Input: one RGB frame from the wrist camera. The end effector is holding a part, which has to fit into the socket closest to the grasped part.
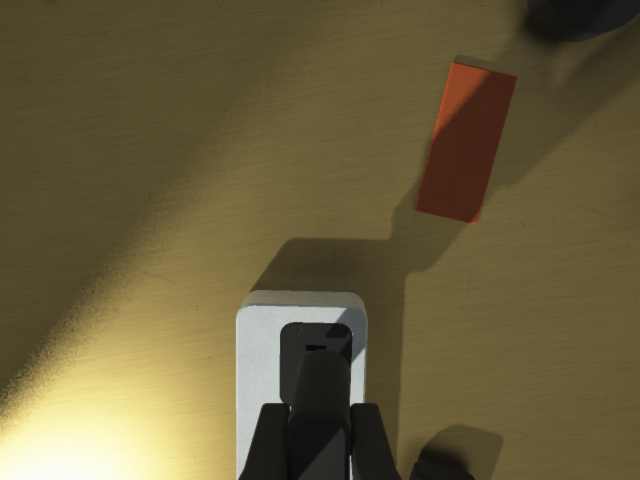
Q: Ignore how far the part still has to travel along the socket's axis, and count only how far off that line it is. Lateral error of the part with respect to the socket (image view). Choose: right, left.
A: Right
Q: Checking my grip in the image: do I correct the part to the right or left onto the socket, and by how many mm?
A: Left, 3.5 mm
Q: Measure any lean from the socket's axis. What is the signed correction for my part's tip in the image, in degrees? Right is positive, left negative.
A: -2°
